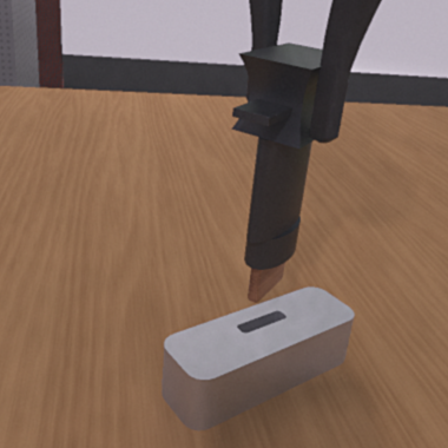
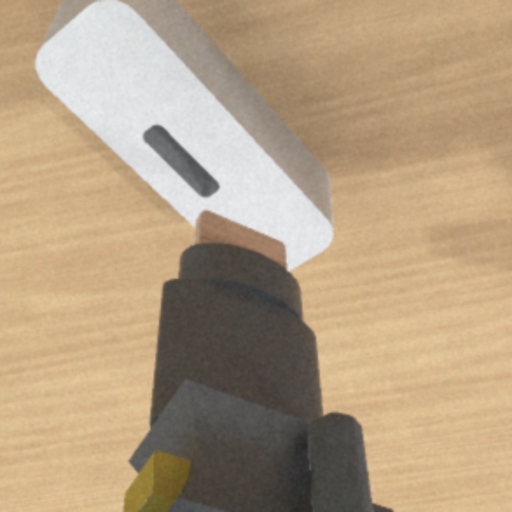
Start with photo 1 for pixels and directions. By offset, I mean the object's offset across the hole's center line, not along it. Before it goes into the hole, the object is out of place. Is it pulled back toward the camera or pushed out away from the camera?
Pulled back
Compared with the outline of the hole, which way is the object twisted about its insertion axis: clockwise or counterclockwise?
It's twisted counterclockwise.
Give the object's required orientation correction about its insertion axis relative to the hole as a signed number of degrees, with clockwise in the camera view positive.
22°
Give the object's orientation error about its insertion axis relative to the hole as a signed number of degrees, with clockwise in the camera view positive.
-22°
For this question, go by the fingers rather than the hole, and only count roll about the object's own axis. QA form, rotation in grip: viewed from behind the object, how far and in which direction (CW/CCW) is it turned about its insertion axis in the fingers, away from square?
26° CCW
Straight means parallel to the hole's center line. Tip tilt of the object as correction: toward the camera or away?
As correction, the tip should be tilted 3° toward the camera.
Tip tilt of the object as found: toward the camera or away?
As found, the tip is tilted 3° away from the camera.
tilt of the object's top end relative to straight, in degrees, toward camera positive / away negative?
+3°
